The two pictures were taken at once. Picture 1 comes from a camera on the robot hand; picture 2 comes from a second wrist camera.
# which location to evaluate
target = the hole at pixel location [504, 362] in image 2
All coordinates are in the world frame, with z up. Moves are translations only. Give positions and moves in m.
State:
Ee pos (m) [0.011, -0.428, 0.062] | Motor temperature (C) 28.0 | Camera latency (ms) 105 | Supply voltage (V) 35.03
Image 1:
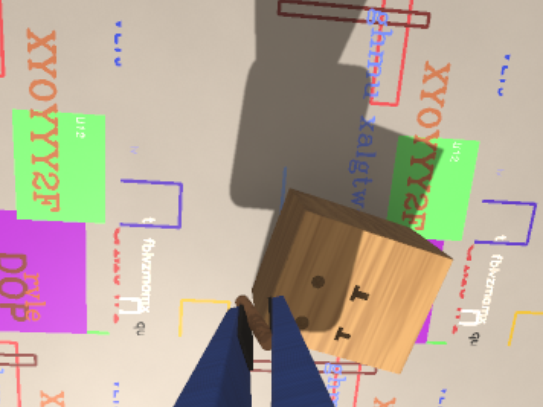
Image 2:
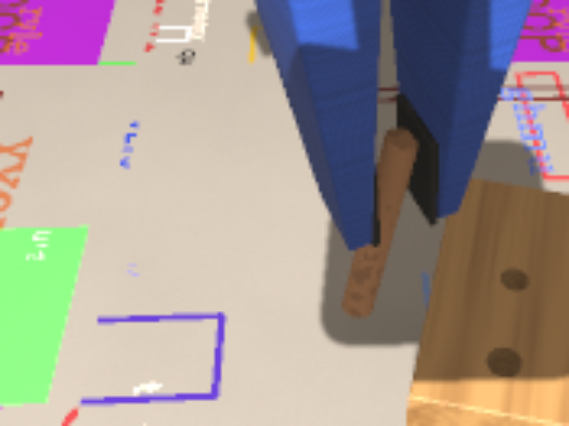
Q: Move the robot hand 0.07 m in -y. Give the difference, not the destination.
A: [0.000, -0.070, 0.000]

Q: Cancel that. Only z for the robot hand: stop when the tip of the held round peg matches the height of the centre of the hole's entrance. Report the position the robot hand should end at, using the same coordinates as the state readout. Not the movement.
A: [0.011, -0.428, 0.059]
